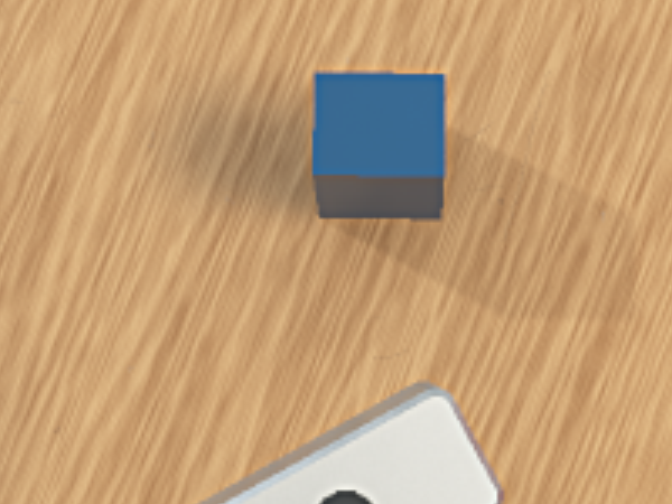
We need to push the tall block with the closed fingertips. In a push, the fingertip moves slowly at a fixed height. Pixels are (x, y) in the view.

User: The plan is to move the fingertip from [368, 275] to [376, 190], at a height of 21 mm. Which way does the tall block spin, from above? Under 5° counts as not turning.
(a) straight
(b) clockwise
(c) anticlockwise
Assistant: a
